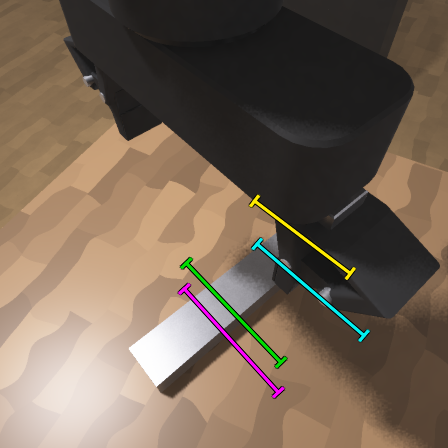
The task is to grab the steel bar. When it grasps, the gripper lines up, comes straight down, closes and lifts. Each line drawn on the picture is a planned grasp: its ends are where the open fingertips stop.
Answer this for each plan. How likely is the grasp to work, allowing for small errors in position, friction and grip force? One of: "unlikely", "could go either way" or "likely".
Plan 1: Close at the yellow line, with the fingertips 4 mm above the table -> unlikely
